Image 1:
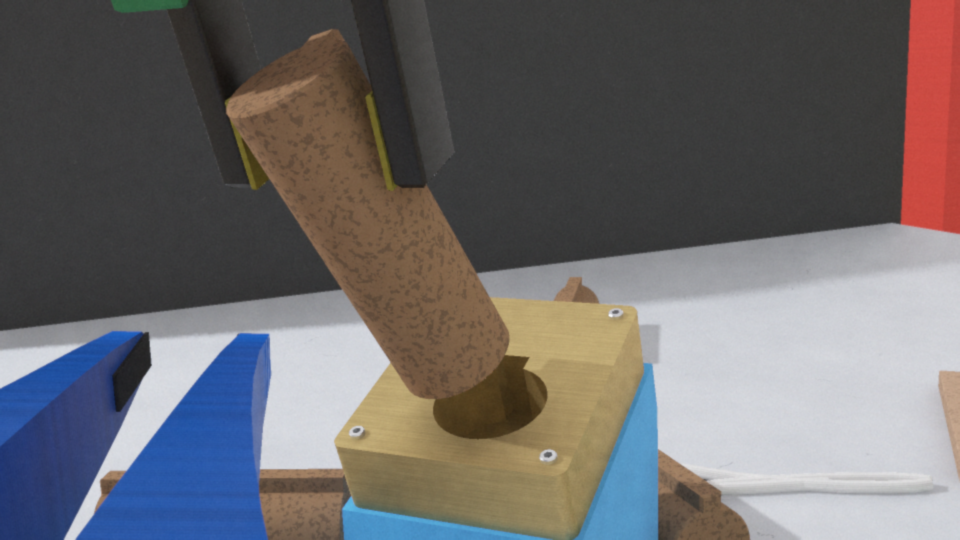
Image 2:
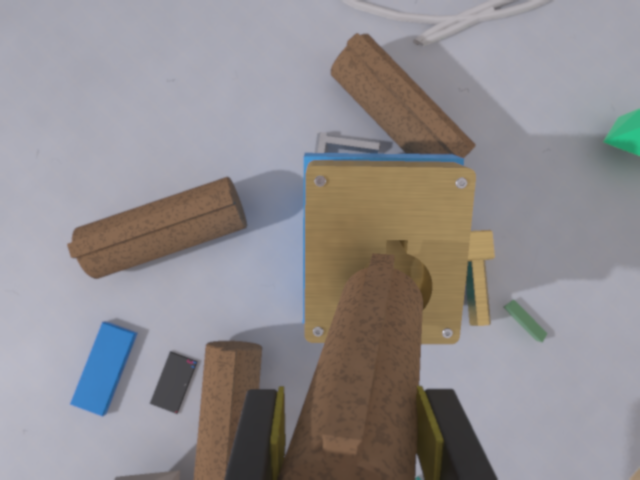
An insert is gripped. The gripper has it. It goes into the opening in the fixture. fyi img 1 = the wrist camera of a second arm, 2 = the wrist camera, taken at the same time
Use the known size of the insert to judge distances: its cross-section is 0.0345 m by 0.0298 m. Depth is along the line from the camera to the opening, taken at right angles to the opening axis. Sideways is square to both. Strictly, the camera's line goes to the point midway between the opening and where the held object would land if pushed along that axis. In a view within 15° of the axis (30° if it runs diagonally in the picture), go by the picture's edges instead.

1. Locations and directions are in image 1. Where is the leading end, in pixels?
(457, 358)
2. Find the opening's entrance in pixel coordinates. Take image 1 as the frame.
(489, 400)
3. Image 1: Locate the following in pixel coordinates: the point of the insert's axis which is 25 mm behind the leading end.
(413, 286)
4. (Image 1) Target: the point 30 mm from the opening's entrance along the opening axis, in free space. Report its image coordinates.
(469, 304)
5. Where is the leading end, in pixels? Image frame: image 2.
(381, 301)
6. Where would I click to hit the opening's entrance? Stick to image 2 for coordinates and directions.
(394, 288)
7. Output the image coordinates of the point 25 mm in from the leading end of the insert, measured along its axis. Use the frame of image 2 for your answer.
(374, 340)
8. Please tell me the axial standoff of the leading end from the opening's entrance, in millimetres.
13
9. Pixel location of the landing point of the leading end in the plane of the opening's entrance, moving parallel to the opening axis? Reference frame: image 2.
(377, 288)
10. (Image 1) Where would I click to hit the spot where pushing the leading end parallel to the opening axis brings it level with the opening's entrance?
(466, 398)
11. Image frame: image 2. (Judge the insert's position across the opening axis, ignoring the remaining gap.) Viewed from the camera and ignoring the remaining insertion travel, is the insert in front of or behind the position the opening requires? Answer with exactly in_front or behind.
in_front
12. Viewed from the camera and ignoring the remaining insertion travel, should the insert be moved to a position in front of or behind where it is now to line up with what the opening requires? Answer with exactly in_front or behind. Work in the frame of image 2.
behind
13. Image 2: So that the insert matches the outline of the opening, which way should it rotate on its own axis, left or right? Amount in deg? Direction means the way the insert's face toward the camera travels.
1° right
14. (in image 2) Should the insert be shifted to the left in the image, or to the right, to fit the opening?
It should be shifted to the right.
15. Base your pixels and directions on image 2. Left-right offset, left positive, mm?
6 mm
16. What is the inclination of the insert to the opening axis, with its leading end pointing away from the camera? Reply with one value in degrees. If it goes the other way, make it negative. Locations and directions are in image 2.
-4
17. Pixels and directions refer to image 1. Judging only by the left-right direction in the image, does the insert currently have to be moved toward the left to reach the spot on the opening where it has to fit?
No
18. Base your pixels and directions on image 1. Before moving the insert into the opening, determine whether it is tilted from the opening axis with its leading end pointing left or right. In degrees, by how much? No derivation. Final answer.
15° right
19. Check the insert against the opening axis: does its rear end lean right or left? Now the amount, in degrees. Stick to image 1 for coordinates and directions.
15° left
